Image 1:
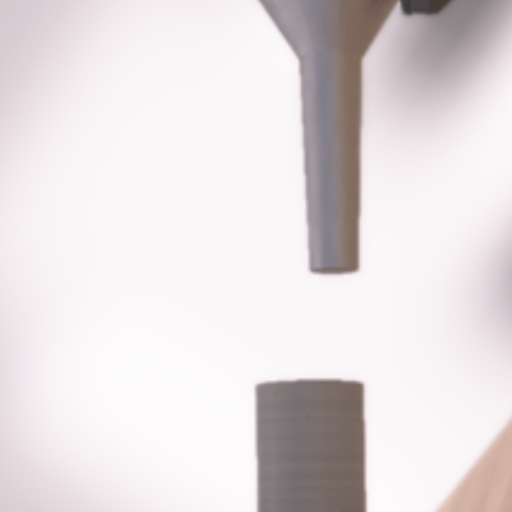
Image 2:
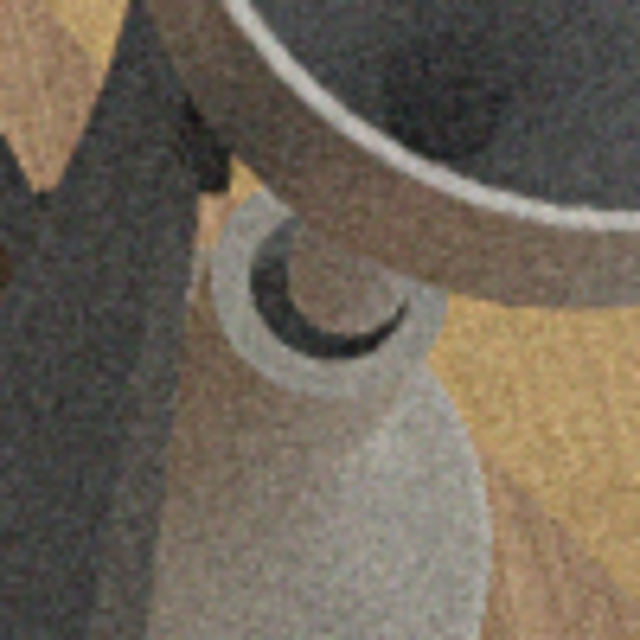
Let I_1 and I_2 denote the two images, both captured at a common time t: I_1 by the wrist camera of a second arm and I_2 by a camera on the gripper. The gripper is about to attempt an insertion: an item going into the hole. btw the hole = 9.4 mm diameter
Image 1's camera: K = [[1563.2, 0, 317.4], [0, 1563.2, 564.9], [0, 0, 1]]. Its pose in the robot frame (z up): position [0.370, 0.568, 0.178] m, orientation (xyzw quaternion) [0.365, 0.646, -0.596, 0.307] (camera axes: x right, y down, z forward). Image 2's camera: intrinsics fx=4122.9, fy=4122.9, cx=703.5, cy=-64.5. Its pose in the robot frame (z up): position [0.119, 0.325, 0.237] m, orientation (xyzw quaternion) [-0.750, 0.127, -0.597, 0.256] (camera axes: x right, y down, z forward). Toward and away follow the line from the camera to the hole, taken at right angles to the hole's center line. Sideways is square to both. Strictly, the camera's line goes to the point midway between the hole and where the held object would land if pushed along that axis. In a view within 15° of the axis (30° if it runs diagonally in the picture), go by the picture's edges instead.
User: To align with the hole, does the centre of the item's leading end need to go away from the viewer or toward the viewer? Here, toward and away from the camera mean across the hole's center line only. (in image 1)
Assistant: toward

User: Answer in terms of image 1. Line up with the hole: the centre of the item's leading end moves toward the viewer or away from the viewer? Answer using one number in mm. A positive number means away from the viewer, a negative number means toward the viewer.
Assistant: -3.6

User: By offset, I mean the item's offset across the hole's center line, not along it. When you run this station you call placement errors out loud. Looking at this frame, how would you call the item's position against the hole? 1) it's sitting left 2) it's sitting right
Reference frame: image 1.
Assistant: 2

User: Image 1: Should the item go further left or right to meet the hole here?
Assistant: left
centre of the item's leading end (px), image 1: (334, 271)
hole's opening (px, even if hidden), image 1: (309, 383)
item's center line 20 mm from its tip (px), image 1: (331, 112)
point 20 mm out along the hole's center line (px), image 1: (306, 222)
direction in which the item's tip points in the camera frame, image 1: [0.02, 1.00, 0.02]
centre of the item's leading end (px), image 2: (346, 276)
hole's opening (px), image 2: (330, 283)
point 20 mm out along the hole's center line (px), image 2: (396, 162)
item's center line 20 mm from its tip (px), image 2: (418, 145)
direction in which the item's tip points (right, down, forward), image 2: [-0.26, 0.40, 0.88]
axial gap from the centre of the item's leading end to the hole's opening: 14.5 mm
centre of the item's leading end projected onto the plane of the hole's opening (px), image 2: (300, 359)
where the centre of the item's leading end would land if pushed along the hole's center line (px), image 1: (336, 386)
